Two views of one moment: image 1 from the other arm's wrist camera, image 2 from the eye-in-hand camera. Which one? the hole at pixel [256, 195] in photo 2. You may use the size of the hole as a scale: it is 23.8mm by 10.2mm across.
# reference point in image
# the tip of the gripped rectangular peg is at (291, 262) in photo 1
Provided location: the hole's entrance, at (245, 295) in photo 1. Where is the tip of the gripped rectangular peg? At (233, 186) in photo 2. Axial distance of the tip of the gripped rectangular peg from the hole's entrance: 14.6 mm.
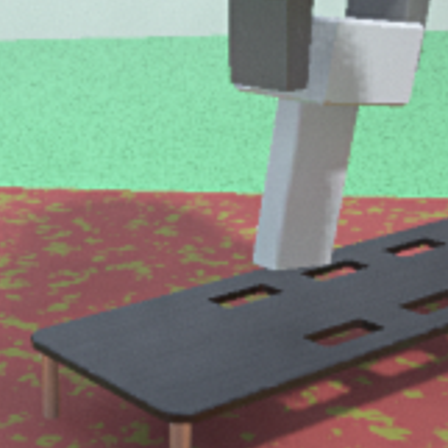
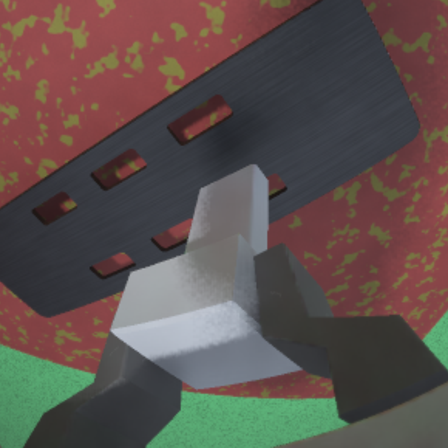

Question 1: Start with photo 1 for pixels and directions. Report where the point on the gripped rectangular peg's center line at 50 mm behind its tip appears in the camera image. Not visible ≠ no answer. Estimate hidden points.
(322, 79)
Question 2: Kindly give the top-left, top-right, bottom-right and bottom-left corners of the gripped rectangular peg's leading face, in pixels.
(250, 261), (307, 255), (332, 263), (274, 270)
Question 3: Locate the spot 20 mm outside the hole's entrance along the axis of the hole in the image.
(249, 231)
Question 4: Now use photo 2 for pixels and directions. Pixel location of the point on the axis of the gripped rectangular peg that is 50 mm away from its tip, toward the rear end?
(217, 304)
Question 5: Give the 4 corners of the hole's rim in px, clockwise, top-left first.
(224, 200), (276, 172), (288, 189), (238, 216)
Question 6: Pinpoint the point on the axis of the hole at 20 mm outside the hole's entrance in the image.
(261, 227)
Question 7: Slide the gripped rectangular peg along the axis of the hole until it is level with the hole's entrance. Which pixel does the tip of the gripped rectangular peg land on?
(232, 165)
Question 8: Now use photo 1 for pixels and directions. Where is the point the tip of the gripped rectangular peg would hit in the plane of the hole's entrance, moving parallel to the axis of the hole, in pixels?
(287, 310)
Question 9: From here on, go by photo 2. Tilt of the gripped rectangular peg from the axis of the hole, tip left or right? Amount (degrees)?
Right, 6.5°
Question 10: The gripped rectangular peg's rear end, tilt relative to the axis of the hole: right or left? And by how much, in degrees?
Left, 6.5°
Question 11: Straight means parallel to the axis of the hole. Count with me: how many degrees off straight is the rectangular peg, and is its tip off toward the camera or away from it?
2.7 degrees, toward the camera.
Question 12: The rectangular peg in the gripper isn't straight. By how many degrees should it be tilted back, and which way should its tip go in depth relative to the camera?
2.7°, tip away from the camera
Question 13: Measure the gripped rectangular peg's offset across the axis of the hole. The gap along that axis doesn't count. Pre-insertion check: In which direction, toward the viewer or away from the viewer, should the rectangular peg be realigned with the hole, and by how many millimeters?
Away from the viewer, 15 mm
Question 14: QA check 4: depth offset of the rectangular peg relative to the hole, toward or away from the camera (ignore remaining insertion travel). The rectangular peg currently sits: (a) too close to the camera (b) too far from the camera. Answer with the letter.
a
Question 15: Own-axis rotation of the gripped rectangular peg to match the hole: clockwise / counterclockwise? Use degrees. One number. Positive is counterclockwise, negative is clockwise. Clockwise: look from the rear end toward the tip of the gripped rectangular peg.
0.1
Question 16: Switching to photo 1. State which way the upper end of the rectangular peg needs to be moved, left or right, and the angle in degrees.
Left, 5.3 degrees
